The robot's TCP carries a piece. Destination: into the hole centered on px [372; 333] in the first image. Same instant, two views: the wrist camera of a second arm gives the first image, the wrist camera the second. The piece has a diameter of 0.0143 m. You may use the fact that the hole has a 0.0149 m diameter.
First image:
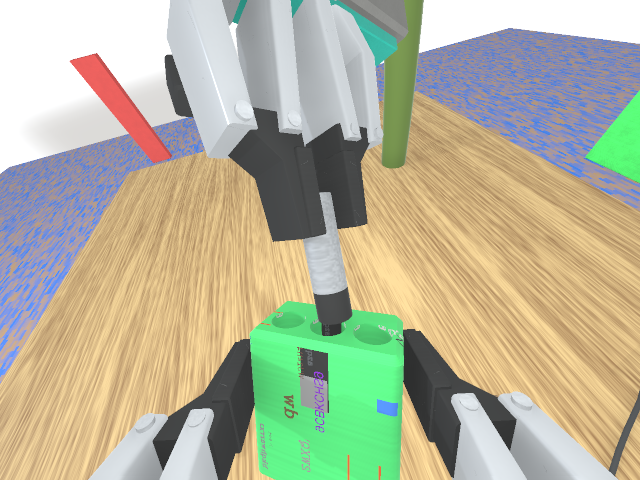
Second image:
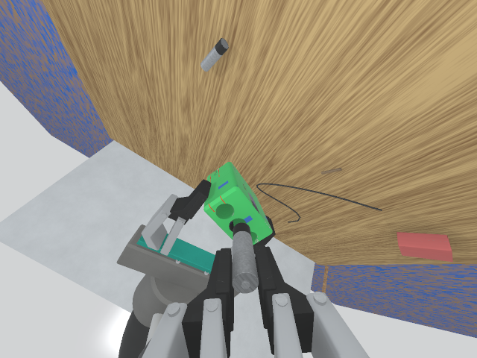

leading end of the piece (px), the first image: [335, 316]
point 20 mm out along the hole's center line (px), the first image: [373, 283]
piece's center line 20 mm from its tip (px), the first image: [326, 269]
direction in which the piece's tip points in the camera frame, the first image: [0.18, 0.98, 0.09]
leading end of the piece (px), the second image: [241, 230]
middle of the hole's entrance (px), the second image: [249, 238]
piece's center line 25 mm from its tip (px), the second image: [243, 251]
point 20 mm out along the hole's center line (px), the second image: [254, 257]
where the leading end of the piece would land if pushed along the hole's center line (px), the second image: [240, 227]
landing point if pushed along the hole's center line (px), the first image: [335, 325]
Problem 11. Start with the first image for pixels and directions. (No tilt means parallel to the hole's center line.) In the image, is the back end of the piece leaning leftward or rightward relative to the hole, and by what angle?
Leftward, 10°
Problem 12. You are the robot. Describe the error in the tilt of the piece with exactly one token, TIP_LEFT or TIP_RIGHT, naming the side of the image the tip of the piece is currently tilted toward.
TIP_RIGHT
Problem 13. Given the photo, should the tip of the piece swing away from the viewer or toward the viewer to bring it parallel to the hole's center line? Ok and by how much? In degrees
1° away
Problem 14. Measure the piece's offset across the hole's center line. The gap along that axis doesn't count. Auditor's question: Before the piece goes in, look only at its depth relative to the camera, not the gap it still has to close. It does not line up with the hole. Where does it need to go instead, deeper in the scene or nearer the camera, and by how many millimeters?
Nearer the camera, 4.1 mm
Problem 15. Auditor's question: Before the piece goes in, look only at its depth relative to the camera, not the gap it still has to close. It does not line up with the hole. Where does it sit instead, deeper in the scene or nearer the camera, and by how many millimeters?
Deeper in the scene, 4.1 mm
